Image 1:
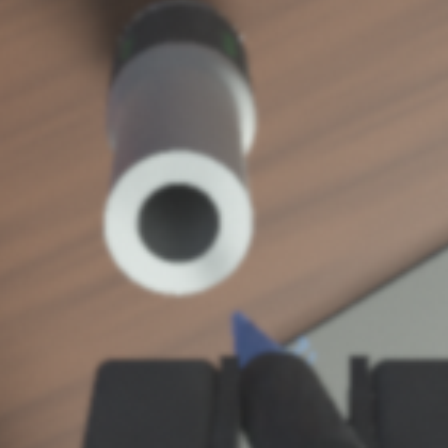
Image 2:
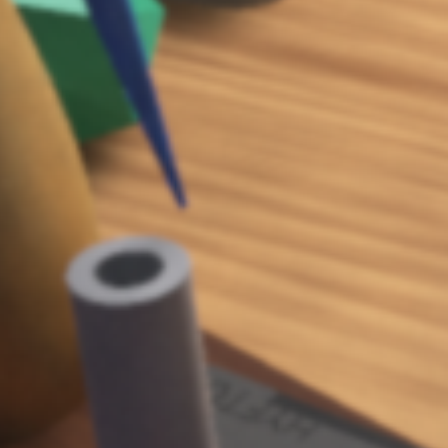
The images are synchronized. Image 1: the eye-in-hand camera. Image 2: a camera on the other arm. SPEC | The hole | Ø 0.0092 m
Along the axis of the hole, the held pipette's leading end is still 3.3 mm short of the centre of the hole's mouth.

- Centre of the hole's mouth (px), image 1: (178, 223)
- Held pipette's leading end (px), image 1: (237, 317)
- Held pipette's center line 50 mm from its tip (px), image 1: (289, 419)
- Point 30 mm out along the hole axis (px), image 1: (177, 318)
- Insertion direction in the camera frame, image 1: [-0.05, -0.14, 0.99]
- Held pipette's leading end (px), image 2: (183, 206)
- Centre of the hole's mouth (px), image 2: (129, 268)
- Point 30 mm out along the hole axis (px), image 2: (97, 66)
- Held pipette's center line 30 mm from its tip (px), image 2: (111, 10)
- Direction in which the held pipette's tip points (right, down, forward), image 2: [0.18, 0.81, 0.56]
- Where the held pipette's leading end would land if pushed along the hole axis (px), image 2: (186, 227)
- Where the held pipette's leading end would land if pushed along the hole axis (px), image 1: (236, 306)

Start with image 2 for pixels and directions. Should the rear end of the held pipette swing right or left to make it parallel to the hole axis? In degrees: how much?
Right, 10.5 degrees

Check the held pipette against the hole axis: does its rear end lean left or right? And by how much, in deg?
Left, 10.5 degrees

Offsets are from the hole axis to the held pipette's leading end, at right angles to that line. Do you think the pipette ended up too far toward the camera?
No

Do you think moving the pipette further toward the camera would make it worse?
No

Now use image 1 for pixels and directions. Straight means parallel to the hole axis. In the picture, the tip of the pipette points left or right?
left

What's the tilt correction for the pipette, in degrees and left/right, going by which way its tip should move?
3.9° right

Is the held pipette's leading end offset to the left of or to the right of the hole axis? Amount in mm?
Right, 6.0 mm

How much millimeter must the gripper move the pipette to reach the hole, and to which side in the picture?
6.0 mm to the left
